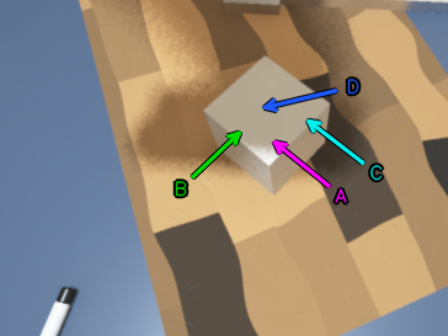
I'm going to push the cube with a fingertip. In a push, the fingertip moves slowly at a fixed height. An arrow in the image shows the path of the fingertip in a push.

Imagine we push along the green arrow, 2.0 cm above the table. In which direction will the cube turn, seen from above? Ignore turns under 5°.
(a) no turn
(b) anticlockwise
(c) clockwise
c
